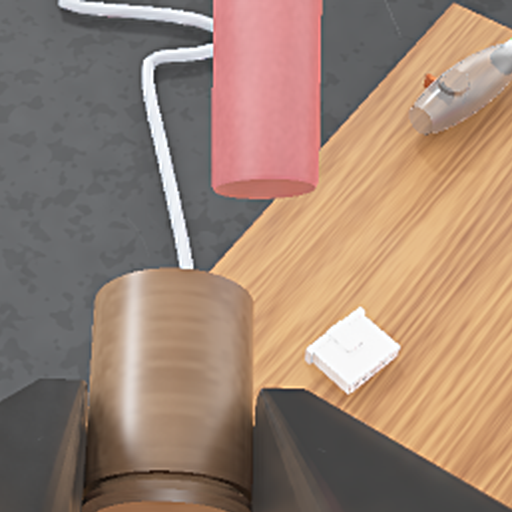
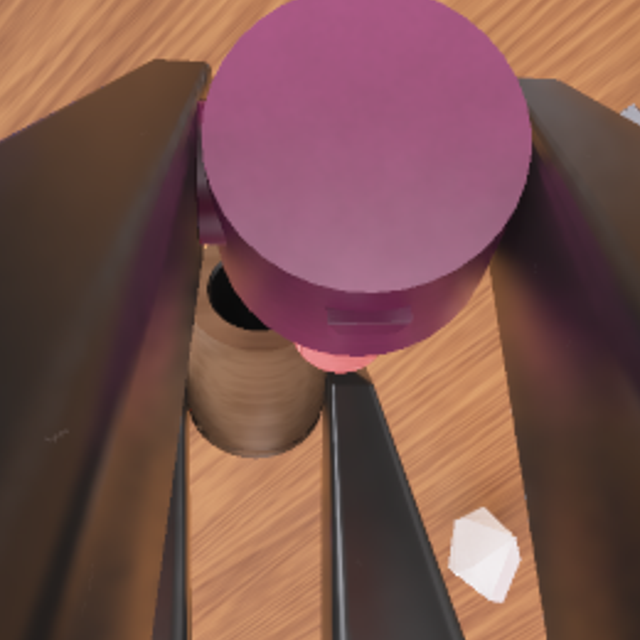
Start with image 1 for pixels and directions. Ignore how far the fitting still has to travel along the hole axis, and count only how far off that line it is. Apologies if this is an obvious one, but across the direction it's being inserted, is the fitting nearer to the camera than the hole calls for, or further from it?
nearer
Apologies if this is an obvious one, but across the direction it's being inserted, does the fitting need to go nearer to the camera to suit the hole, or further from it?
further
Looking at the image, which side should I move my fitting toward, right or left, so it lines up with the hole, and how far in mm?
Left, 9.0 mm
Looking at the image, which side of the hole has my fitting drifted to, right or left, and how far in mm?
Right, 9.0 mm
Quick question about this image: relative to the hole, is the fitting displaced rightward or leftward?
It's displaced rightward.
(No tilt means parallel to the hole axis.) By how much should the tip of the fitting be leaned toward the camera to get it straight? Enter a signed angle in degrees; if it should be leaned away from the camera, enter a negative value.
21°
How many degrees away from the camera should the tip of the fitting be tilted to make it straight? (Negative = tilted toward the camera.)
-21°
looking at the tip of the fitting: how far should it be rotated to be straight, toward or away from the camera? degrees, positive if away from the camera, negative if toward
-21°
